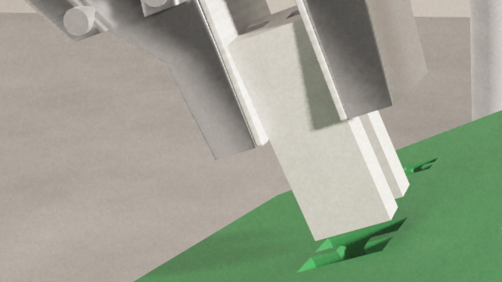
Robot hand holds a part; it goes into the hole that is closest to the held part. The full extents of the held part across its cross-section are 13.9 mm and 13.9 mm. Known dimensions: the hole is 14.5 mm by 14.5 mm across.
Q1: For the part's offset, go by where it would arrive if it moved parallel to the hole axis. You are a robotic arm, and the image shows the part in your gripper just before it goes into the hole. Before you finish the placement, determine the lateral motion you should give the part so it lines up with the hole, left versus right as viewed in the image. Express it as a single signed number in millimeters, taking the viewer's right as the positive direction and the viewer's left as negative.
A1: -3.4 mm
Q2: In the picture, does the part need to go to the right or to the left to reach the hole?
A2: It needs to go to the left.
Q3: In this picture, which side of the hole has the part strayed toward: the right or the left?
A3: It has strayed toward the right.
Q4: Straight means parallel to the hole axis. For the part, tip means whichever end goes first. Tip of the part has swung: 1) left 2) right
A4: 2
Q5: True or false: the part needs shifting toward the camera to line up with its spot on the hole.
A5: True
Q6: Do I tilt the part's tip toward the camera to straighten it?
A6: Yes.
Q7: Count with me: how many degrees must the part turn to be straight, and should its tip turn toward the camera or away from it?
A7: 5 degrees, toward the camera.
